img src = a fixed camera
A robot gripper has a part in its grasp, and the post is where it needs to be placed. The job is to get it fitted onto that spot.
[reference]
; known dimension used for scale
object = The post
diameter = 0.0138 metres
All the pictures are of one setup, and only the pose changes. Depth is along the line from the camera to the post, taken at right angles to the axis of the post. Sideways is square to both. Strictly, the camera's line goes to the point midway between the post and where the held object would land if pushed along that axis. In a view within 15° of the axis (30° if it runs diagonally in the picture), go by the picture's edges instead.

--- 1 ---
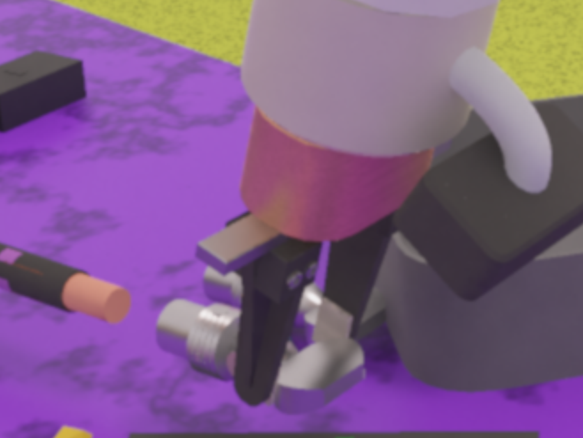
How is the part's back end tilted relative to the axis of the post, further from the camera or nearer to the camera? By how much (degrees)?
0 deg

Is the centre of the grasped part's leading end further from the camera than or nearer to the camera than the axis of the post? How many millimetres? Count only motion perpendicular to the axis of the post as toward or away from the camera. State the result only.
0.0 mm

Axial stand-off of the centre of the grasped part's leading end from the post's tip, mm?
29.5 mm

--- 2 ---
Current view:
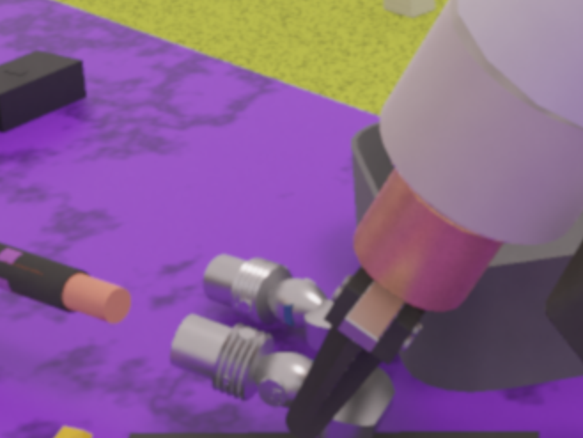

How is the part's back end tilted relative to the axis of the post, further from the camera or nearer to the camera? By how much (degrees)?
Further, 22 deg

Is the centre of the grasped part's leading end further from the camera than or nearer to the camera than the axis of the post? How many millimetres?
Further, 2.6 mm

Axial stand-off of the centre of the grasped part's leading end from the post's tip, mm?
33.0 mm

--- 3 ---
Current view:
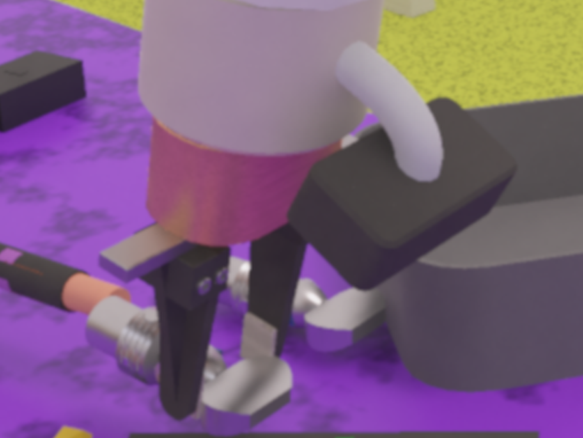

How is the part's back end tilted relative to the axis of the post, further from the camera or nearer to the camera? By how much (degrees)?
Further, 5 deg

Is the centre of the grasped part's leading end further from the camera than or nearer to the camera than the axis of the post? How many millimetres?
Nearer, 13.4 mm

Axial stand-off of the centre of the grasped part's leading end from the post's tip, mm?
9.2 mm

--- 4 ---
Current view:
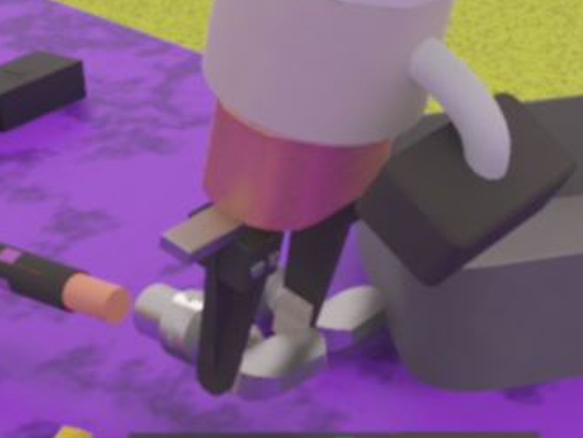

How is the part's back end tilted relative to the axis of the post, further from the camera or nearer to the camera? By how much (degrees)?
Nearer, 4 deg

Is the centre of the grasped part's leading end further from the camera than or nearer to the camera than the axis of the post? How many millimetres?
Further, 4.2 mm

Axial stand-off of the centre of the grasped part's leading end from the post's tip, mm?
13.4 mm

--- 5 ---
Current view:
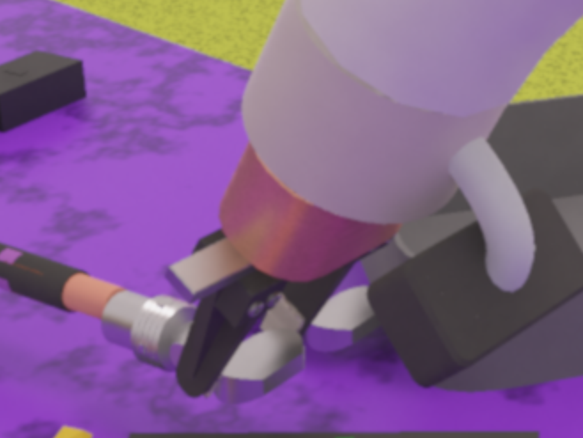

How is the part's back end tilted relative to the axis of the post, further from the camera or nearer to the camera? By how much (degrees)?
0 deg

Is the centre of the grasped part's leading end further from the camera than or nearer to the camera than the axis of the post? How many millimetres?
Nearer, 4.4 mm

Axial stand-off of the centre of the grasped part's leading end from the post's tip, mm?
7.4 mm

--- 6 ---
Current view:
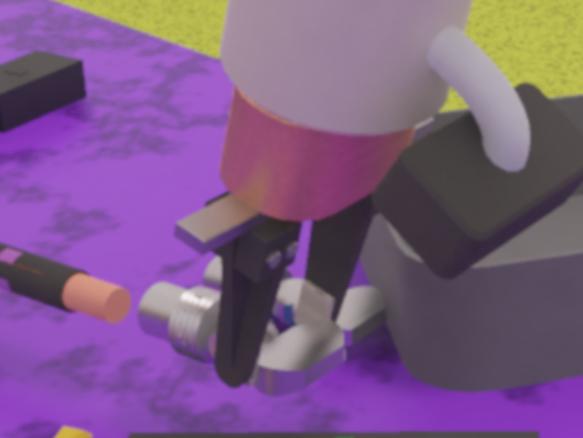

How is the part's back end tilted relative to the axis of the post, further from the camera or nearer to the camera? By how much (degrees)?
0 deg

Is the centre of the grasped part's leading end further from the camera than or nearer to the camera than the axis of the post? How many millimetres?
Nearer, 5.3 mm

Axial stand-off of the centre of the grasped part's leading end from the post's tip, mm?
23.4 mm

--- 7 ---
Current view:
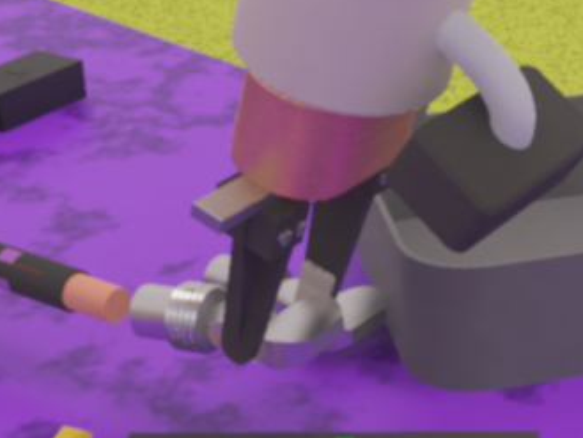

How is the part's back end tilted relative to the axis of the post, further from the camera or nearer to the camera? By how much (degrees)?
Further, 5 deg

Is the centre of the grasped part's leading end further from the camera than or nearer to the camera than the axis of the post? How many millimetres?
Further, 1.4 mm

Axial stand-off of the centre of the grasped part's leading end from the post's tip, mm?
12.5 mm

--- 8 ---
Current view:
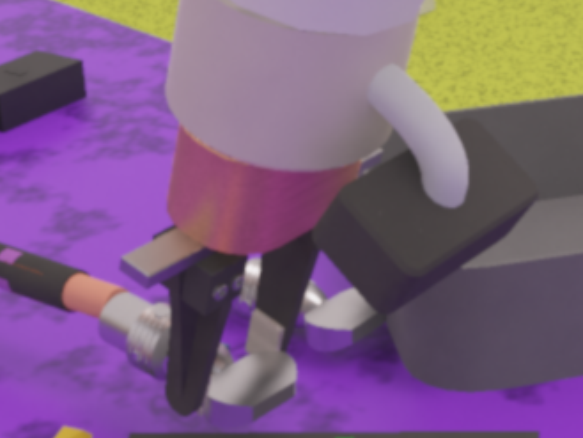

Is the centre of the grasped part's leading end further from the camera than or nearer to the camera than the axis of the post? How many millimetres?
Nearer, 4.1 mm

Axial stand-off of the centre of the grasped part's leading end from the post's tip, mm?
6.1 mm
